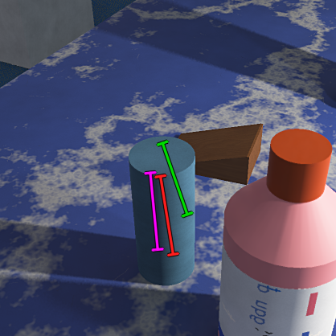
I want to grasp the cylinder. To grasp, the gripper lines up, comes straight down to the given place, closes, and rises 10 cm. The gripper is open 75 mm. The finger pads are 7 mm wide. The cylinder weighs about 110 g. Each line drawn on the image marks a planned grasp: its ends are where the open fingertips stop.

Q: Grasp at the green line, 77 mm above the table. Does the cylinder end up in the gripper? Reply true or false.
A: true
